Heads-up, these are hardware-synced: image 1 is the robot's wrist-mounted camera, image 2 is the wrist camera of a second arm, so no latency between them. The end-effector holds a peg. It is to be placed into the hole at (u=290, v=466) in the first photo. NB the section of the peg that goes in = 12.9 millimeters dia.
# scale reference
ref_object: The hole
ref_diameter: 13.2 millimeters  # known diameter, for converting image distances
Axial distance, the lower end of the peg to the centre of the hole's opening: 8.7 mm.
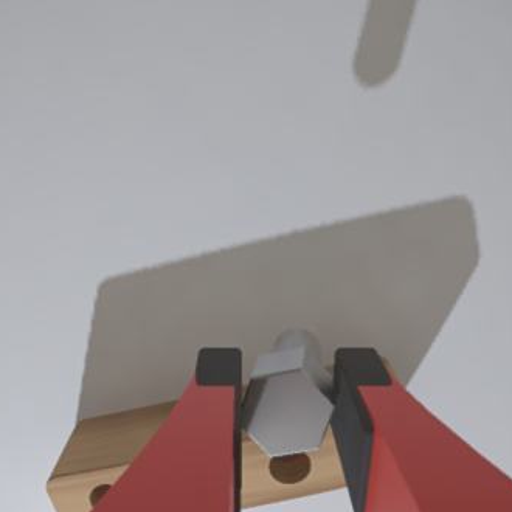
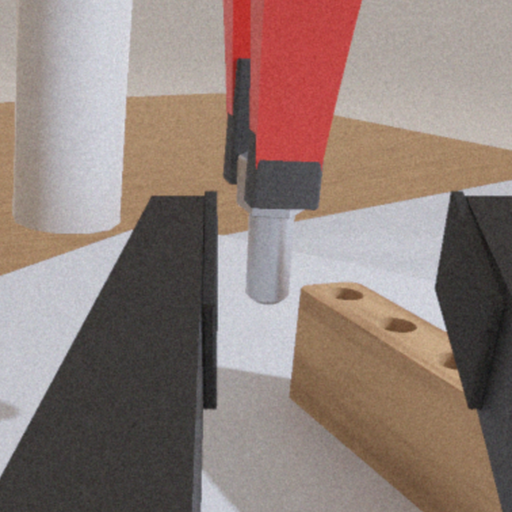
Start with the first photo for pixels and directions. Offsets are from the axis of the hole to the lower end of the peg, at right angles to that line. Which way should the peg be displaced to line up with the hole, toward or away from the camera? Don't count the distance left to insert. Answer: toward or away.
away
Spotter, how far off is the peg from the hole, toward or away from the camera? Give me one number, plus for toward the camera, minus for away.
+41.2 mm
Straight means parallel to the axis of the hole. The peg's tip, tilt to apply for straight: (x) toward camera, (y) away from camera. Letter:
x
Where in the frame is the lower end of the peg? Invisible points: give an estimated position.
[297, 349]
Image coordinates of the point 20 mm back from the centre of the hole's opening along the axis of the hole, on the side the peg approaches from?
[294, 504]
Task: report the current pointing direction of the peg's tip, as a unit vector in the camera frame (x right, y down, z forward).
[0.16, -0.26, 0.95]
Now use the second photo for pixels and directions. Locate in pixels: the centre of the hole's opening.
[395, 324]
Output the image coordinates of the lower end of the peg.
[266, 297]
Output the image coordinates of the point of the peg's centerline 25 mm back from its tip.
[271, 219]
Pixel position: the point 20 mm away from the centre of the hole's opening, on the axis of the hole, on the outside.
[404, 262]
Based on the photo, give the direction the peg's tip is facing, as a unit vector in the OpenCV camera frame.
[-0.03, 0.90, 0.43]
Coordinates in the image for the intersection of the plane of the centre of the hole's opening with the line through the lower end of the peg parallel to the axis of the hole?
[264, 325]
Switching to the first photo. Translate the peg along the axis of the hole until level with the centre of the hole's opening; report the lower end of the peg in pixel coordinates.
[294, 338]
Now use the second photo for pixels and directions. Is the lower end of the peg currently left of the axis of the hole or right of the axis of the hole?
Left
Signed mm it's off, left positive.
39.3 mm
